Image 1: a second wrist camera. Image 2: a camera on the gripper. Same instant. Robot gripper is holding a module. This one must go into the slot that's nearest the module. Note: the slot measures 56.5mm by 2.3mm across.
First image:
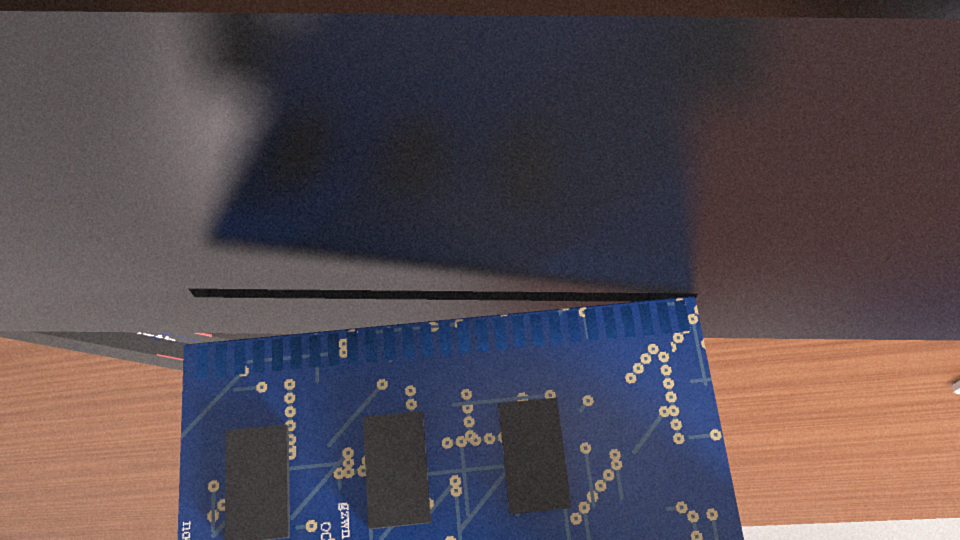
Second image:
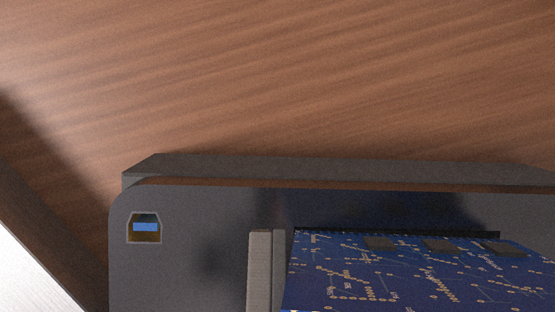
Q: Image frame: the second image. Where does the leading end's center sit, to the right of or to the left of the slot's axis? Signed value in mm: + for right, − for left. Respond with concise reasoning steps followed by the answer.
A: Leading end at [401, 237], slot at [398, 233]
Gap along the axis ≈ 3.3 mm
Pushed straight in, it lands at [397, 233]
Its miss has a component of 0.3 px left
Scale that way ≈ 3.66 px/mm
Offset = 0.3 / 3.66 = 0.1 mm
So: -0.1
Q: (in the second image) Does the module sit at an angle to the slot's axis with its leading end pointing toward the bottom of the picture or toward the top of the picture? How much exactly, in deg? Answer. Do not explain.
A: down, 6 deg
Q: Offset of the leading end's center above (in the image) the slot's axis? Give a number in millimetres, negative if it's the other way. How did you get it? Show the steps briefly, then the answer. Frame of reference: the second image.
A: Leading end at [401, 237], slot at [398, 233]
Gap along the axis ≈ 3.3 mm
Pushed straight in, it lands at [397, 233]
Its miss has a component of 1.0 px toward the bottom of the picture
Scale that way ≈ 3.59 px/mm
Offset = 1.0 / 3.59 = 0.3 mm
So: -0.3
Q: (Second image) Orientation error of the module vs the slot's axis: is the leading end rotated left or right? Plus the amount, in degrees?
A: right, 6 deg
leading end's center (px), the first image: [442, 321]
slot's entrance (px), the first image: [443, 295]
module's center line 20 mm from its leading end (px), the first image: [458, 509]
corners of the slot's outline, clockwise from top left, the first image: [188, 288], [697, 293], [692, 302], [195, 297]
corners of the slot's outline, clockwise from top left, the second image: [294, 226], [500, 230], [499, 239], [294, 235]
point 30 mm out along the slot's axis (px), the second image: [439, 274]
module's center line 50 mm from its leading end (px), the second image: [460, 298]
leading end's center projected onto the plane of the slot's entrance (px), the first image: [443, 294]
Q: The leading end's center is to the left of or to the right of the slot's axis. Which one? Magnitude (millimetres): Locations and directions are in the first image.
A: right, 0.1 mm
